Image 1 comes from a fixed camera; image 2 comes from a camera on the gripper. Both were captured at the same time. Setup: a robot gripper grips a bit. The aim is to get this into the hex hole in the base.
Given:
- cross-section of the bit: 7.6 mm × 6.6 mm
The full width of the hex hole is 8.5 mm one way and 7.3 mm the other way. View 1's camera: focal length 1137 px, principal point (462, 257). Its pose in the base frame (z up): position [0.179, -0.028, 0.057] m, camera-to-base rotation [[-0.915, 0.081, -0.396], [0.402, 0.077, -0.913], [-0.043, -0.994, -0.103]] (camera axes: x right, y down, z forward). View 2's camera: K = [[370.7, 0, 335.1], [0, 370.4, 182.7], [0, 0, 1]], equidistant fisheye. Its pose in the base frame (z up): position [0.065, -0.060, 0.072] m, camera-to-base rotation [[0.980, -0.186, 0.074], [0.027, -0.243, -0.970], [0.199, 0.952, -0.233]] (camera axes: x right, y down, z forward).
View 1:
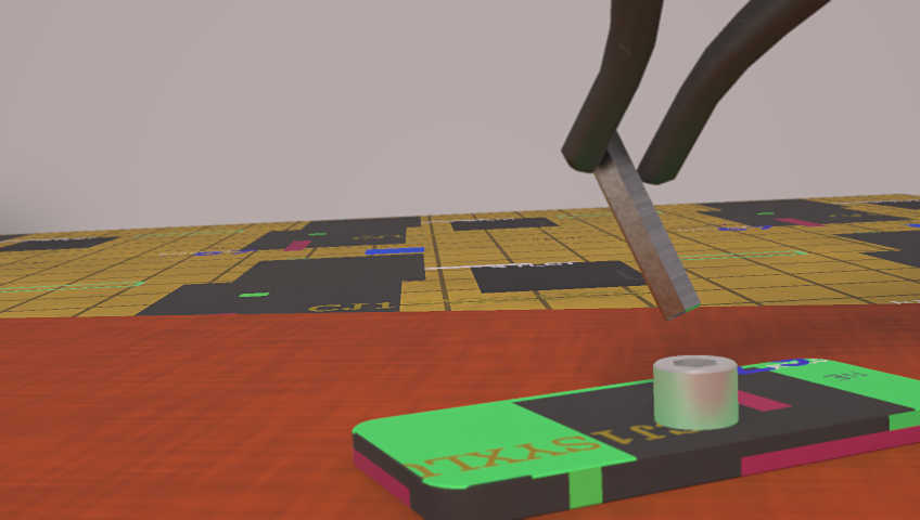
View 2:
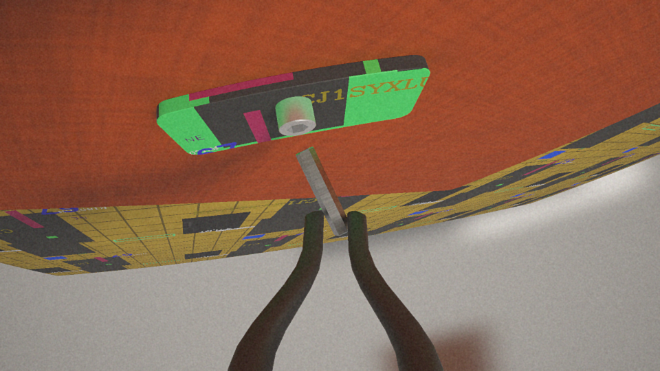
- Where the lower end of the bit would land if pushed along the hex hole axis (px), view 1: (684, 361)
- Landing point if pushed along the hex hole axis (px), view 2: (300, 129)
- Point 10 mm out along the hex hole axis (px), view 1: (693, 306)
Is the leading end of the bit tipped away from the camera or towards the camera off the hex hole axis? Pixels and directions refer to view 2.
Towards
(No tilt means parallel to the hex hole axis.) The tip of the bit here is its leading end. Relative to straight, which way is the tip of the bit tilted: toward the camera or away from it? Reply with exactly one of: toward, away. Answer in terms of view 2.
toward
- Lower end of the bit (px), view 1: (683, 313)
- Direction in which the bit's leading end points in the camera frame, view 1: [0.42, 0.90, -0.12]
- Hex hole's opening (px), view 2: (297, 128)
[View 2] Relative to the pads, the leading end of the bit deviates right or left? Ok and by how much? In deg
25 degrees left
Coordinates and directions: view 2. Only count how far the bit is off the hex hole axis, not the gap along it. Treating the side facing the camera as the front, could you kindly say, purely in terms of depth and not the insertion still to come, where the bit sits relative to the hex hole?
Behind it
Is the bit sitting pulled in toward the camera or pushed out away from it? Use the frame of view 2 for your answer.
Pushed out away from the camera, 2 mm.
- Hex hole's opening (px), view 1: (694, 362)
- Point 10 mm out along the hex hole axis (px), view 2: (302, 152)
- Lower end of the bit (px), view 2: (304, 150)
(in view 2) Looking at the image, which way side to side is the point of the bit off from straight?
Left
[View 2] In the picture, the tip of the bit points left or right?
left
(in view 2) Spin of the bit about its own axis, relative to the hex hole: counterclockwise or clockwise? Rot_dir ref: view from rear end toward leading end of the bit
Counterclockwise
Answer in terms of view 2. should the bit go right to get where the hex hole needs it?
no
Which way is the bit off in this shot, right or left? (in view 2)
It's off to the right.
